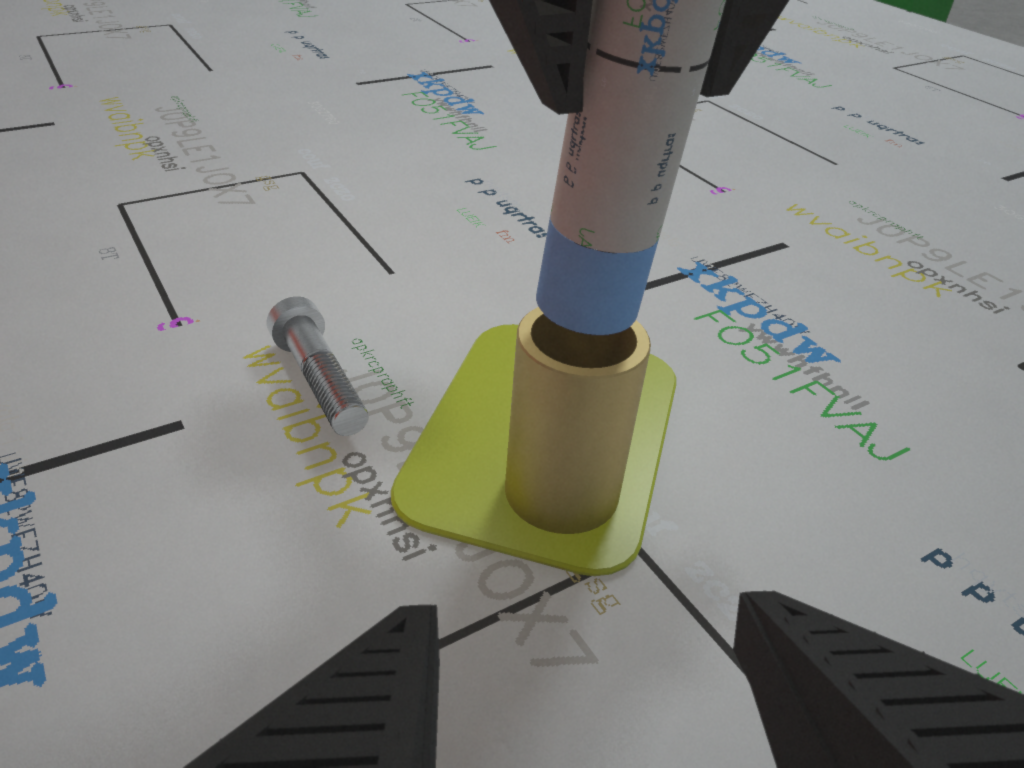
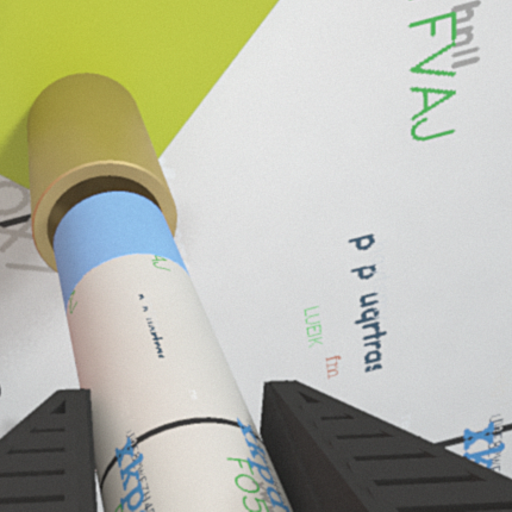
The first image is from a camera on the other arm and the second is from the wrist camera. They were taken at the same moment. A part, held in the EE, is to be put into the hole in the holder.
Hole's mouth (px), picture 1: x=583, y=335
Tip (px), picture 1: x=586, y=305
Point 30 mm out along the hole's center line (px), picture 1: x=602, y=202
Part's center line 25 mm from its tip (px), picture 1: x=612, y=193
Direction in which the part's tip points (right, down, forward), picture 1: [-0.13, 0.76, 0.64]
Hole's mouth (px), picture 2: x=105, y=226
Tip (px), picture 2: x=111, y=240
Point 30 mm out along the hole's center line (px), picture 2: x=127, y=330
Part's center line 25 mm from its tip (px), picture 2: x=140, y=334
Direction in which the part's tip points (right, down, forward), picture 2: [-0.17, -0.52, 0.84]
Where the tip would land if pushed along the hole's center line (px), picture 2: x=106, y=220
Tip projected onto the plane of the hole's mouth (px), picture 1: x=582, y=331

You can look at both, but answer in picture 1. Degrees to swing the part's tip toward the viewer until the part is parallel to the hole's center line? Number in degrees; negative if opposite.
0

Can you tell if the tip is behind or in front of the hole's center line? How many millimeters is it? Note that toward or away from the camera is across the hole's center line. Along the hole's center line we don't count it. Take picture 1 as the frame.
1.3 mm behind

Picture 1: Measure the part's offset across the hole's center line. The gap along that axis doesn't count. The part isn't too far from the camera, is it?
Yes, it is.

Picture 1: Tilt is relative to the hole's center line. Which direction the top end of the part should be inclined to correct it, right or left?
It should be inclined to the left.

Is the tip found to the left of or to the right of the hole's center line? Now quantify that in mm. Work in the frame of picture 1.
0.3 mm left

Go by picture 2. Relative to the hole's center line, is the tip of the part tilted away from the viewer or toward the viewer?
Toward

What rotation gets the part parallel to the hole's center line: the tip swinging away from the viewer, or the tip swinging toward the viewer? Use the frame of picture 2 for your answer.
Away
